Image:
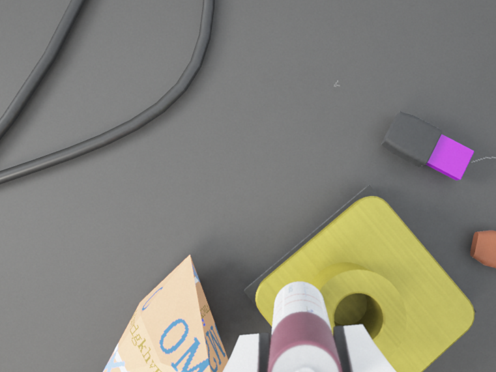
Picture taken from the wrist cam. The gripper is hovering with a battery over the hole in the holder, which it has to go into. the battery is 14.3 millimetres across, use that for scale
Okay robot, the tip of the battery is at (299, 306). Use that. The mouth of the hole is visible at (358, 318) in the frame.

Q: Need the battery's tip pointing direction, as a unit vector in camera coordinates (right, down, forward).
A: [-0.03, 0.01, 1.00]
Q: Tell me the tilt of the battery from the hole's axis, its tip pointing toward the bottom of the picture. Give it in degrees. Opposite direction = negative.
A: -7
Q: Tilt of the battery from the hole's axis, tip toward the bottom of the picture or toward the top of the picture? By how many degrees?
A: 7 degrees up
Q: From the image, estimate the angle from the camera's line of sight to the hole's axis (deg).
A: 13
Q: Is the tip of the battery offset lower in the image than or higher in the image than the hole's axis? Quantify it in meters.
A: 0.0047 m higher
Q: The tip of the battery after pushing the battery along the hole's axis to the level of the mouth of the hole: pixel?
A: (298, 303)
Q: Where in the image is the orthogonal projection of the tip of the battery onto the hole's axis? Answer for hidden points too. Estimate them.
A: (361, 322)
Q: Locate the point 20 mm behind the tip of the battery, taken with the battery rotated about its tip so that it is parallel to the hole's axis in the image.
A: (302, 318)
